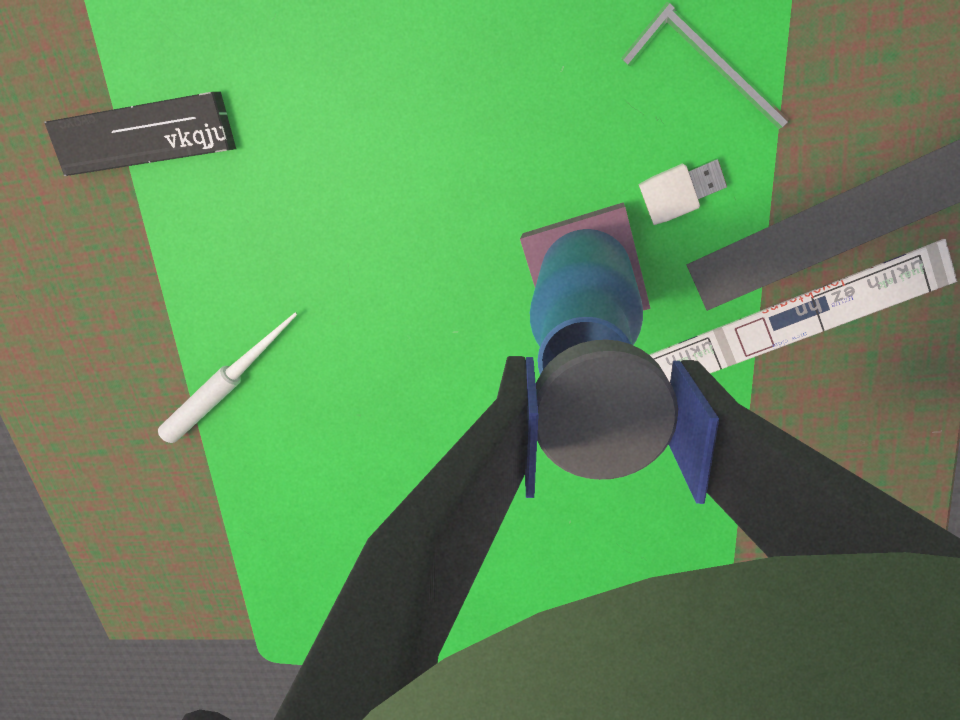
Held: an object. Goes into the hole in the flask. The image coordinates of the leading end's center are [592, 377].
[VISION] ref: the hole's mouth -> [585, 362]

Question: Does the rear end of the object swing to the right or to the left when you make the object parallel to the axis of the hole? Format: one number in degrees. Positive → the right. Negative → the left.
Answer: -6
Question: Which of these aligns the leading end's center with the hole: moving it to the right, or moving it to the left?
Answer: Left
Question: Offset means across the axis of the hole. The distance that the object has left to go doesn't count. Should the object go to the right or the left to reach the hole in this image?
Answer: The left
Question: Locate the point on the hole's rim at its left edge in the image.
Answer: [542, 363]
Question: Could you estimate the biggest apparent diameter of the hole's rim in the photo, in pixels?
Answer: 88 px
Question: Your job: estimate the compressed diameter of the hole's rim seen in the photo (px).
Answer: 80 px
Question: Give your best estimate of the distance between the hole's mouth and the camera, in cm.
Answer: 17.5 cm
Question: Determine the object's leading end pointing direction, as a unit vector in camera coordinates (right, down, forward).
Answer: [0.05, -0.37, 0.93]
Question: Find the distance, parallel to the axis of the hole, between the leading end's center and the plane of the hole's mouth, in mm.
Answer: 9.7 mm
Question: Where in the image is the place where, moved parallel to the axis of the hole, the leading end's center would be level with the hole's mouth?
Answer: [592, 363]
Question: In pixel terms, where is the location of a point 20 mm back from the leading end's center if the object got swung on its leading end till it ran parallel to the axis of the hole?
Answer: [593, 411]
